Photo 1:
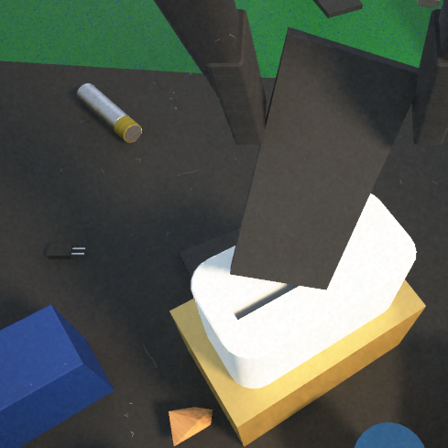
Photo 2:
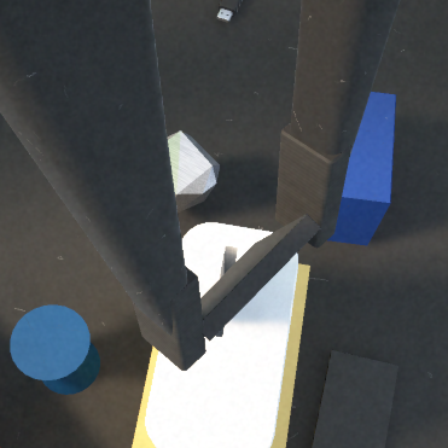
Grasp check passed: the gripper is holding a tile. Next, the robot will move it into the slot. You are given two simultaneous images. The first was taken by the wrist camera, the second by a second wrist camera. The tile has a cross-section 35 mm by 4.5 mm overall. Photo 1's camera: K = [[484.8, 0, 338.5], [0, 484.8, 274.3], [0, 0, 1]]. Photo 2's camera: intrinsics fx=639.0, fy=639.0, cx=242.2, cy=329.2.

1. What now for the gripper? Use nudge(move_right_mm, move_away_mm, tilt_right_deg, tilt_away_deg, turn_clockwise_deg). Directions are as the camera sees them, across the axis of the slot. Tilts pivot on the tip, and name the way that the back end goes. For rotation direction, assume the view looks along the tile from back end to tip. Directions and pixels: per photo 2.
nudge(0.1, 1.2, -5, 20, -34)
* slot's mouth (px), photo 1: [276, 291]
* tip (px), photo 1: [279, 278]
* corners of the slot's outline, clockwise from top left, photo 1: [230, 309], [312, 265], [319, 274], [237, 320]
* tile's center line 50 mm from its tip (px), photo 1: [319, 162]
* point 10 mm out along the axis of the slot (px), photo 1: [276, 279]
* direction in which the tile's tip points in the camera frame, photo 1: [-0.31, 0.68, 0.67]
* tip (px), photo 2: [223, 283]
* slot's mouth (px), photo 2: [223, 290]
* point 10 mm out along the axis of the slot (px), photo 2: [224, 280]
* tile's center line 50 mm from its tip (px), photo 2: [241, 280]
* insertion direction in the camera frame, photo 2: [-0.05, 0.30, 0.95]
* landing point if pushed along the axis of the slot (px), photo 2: [223, 293]
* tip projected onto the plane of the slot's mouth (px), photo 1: [279, 290]

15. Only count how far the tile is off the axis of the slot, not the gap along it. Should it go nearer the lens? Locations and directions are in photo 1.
Yes

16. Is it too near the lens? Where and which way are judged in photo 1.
No
